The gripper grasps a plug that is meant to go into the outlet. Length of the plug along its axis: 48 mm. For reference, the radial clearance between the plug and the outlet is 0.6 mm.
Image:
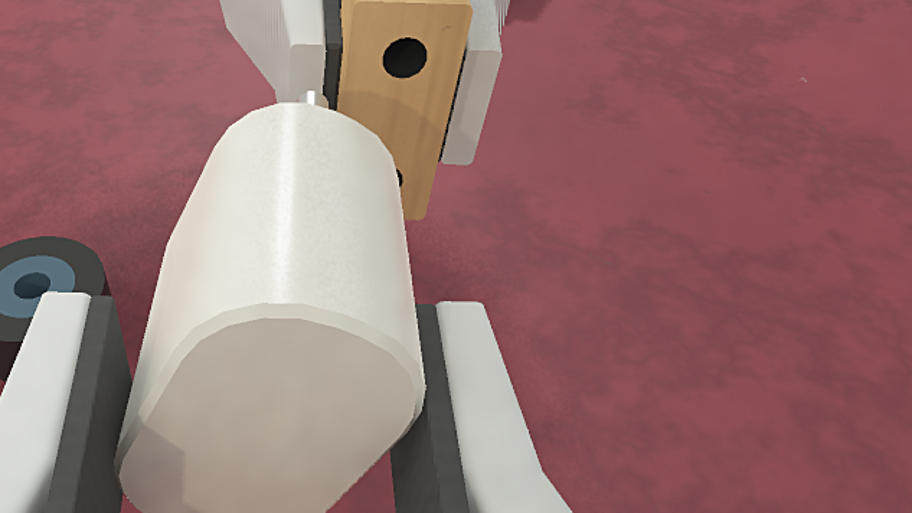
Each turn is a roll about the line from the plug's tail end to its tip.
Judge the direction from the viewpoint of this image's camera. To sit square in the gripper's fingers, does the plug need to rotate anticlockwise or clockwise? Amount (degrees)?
anticlockwise, 24 degrees

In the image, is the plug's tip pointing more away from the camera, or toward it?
away
